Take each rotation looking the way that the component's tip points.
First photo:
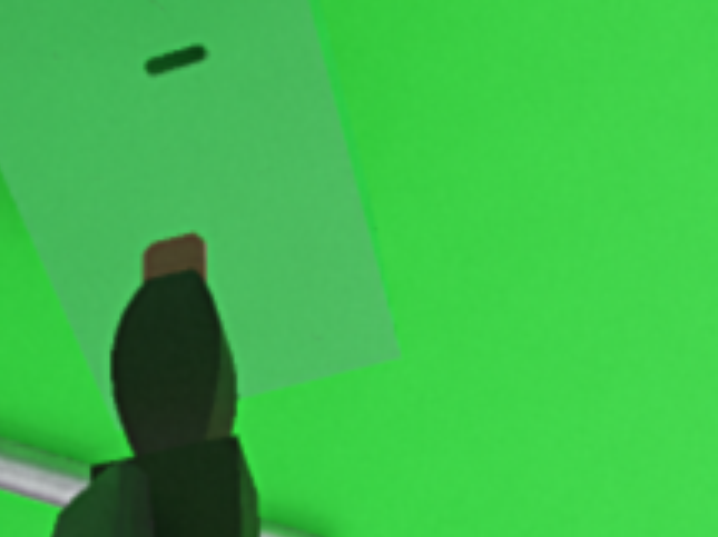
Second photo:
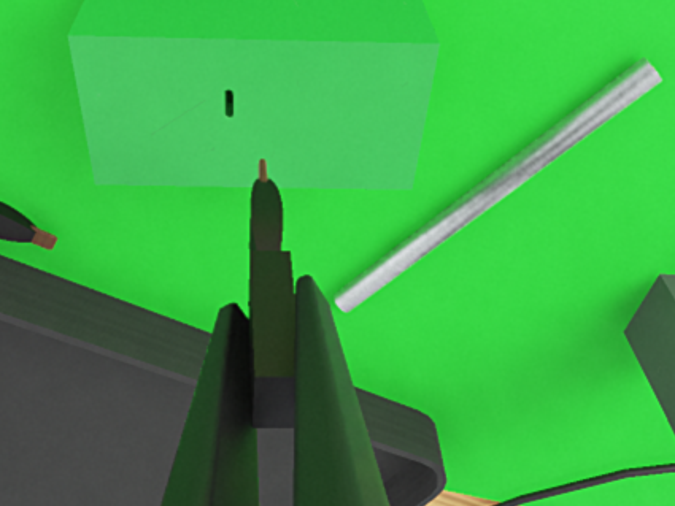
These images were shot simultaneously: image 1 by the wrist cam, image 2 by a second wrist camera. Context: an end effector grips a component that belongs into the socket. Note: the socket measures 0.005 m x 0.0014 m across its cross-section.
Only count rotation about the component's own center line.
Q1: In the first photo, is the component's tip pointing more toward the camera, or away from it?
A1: Away
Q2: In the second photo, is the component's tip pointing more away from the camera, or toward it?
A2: Away
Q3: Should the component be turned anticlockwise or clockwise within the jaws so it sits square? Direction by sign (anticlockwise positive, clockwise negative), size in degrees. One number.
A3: +29.7
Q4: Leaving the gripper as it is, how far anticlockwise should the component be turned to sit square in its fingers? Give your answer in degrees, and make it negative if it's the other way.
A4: +29.7
